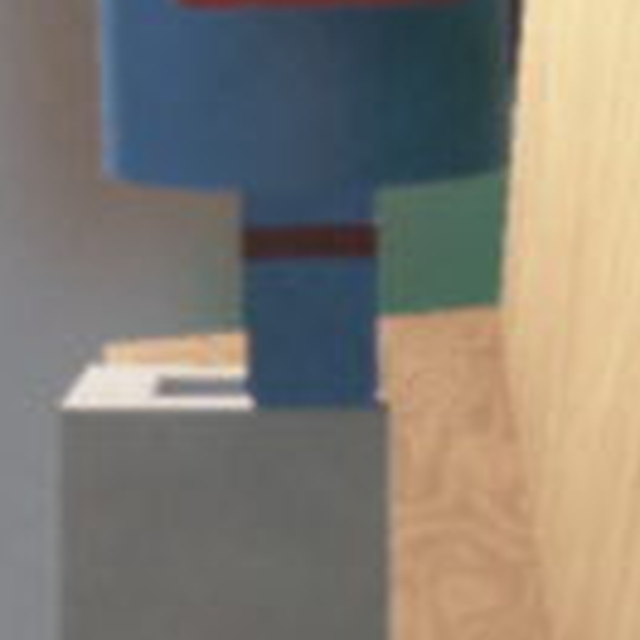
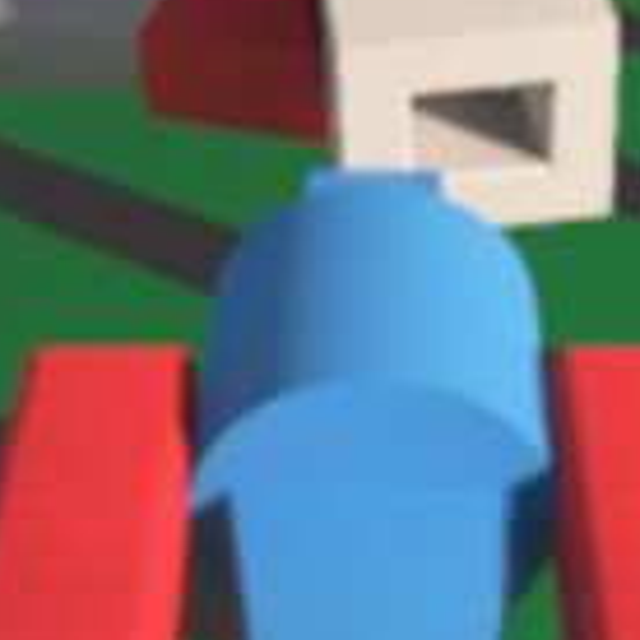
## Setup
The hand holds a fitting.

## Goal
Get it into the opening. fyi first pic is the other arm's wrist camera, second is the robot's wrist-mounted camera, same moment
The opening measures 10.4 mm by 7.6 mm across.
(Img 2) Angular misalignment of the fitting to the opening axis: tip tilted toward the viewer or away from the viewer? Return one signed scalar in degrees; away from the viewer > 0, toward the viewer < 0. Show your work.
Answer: Tip at (374, 202)
30 mm back along its center line: (373, 524)
If it were straight, that would be at (439, 532)
The difference has a component of 20.9 px toward the viewer
At about 12.21 px/mm, that's 20.9 / 12.21 = 1.7 mm
Its tail end leans asin(1.7 / 30) = 3° that way, so its tip points away from the viewer
=> +3
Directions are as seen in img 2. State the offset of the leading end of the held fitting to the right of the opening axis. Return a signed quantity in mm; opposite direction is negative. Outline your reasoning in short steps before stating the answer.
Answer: Tip at (374, 202), opening at (479, 134)
Gap along the axis ≈ 0.8 mm
Pushed straight in, it lands at (373, 195)
Its miss has a component of 118.0 px to the left
Scale that way ≈ 13.51 px/mm
Offset = 118.0 / 13.51 = 8.7 mm
=> -8.7
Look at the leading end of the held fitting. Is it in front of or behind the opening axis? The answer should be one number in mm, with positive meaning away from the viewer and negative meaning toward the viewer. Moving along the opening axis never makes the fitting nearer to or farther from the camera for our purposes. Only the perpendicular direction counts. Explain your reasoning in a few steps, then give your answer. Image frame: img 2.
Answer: Img 2: tip at (374, 202), opening at (479, 134)
Img 1: tip at (311, 388), opening at (225, 385)
Let g be the gap along the axis, d the offset away from img 2's camera, and s the offset to the right in img 2
s ≈ -8.7 mm
In img 2 it looks 2.5 mm out along the axis: 0.62 g + 0.79 d + 0.04 s = 2.5
In img 1 it looks -0.1 mm out along the axis: 0.99 g + 0.02 d + 0.11 s = -0.1
Solving: g = 0.8 mm, d = 3.0 mm
=> +3.0
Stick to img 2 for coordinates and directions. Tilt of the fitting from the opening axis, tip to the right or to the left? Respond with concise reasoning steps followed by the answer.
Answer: Tip at (374, 202)
30 mm back along its center line: (373, 524)
If it were straight, that would be at (439, 532)
The difference has a component of 61.9 px to the left
At about 17.33 px/mm, that's 61.9 / 17.33 = 3.6 mm
Its tail end leans asin(3.6 / 30) = 7° that way, so its tip points to the right
=> Right
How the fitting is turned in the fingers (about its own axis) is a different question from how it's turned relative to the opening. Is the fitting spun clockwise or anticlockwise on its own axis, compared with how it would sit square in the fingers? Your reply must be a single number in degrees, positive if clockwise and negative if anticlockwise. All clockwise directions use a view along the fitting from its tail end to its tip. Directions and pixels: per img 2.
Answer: 0
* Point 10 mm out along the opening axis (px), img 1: (226, 215)
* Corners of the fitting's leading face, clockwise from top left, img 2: (316, 168), (432, 168), (431, 235), (317, 235)
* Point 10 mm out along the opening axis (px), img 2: (506, 221)
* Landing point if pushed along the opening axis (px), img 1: (311, 403)
